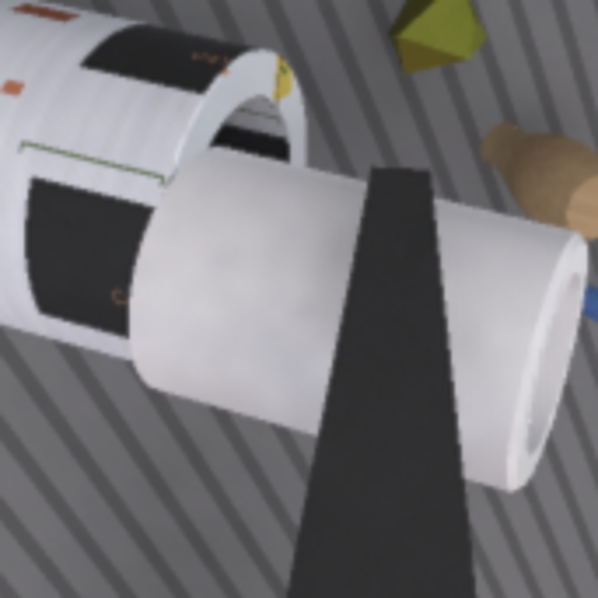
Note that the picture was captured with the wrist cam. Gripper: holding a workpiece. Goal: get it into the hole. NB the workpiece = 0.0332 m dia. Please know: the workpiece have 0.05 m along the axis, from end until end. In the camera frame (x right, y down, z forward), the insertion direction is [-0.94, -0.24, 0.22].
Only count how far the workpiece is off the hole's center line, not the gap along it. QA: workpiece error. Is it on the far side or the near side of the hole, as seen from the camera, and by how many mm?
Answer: Near side, 10.4 mm
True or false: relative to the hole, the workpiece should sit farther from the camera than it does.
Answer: True
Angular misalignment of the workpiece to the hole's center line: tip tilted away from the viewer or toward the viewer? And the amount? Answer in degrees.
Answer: 0°
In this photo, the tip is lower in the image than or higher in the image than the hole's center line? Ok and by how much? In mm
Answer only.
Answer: lower, 8.5 mm
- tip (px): [194, 269]
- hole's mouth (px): [239, 216]
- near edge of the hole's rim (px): [188, 200]
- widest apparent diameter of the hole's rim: 243 px
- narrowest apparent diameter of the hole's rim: 97 px
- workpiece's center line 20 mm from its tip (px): [333, 305]
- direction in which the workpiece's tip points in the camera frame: [-0.94, -0.24, 0.22]
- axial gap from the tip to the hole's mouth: 0.1 mm
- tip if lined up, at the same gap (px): [240, 216]
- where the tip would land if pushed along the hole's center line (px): [193, 268]
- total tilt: 0°
